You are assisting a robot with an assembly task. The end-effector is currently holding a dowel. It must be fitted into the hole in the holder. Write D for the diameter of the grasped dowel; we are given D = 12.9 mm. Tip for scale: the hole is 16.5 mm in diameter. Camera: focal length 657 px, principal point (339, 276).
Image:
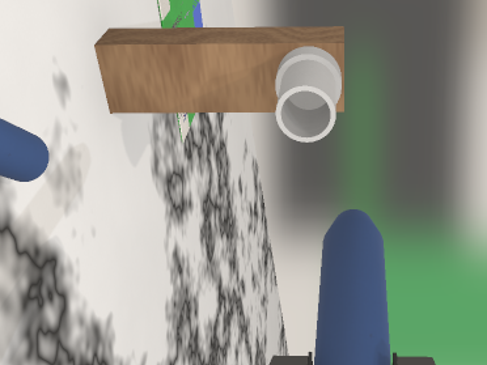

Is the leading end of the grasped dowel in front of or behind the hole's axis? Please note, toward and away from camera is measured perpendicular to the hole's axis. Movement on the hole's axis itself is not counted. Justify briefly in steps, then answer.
Tip at (353, 225), hole at (305, 114)
Gap along the axis ≈ 83.8 mm
Pushed straight in, it lands at (348, 83)
Its miss has a component of 33.6 px toward the viewer
Scale that way ≈ 2.92 px/mm
Offset = 33.6 / 2.92 = 11.5 mm
Answer: In front
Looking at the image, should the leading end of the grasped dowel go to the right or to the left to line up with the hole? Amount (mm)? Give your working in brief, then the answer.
Tip at (353, 225), hole at (305, 114)
Gap along the axis ≈ 83.8 mm
Pushed straight in, it lands at (348, 83)
Its miss has a component of 41.6 px to the right
Scale that way ≈ 3.06 px/mm
Offset = 41.6 / 3.06 = 13.6 mm
Answer: Left, 13.6 mm
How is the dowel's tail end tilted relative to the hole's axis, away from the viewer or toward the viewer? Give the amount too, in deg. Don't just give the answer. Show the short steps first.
Tip at (353, 225)
30 mm back along its center line: (352, 312)
If it were straight, that would be at (356, 314)
The difference has a component of 2.4 px toward the viewer
At about 4.1 px/mm, that's 2.4 / 4.1 = 0.6 mm
Its tail end leans asin(0.6 / 30) = 1° that way, so its tip points away from the viewer
Answer: Toward, 1°
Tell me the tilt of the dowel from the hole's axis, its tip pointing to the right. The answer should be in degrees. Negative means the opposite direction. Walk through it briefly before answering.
Tip at (353, 225)
30 mm back along its center line: (352, 312)
If it were straight, that would be at (356, 314)
The difference has a component of 3.7 px to the left
At about 5.41 px/mm, that's 3.7 / 5.41 = 0.7 mm
Its tail end leans asin(0.7 / 30) = 1° that way, so its tip points to the right
Answer: 1
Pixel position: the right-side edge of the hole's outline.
(330, 115)
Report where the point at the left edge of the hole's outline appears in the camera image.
(281, 113)
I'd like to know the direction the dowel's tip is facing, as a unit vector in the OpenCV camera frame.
[0.02, -0.59, 0.80]
